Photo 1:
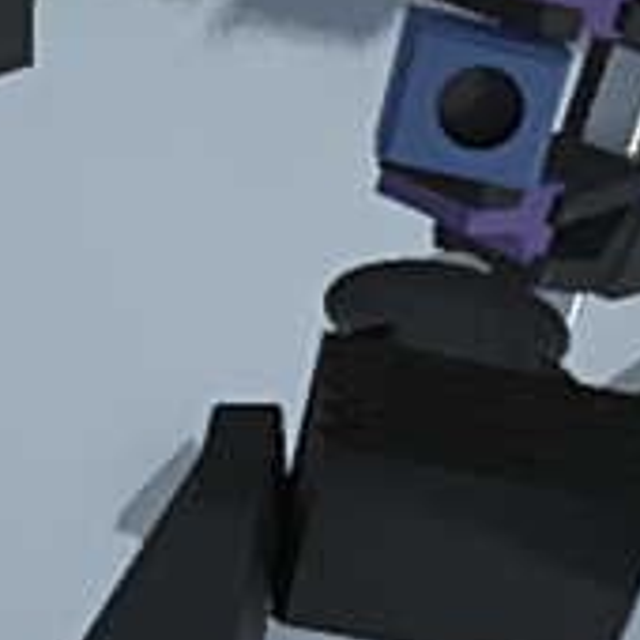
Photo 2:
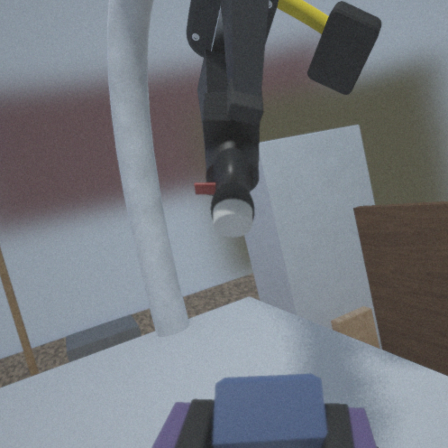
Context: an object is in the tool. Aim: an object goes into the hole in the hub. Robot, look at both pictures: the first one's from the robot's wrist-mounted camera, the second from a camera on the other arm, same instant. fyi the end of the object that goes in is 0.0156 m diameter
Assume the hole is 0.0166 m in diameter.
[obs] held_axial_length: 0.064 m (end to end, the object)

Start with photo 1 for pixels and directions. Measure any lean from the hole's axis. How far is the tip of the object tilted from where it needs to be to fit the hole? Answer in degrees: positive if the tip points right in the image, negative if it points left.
+1.8°

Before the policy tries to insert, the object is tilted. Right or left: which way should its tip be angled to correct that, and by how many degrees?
Left, 1.8 degrees

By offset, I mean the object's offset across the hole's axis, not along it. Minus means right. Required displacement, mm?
-13 mm

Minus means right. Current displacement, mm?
13 mm

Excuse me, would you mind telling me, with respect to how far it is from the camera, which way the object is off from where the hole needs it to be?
Too far from the camera
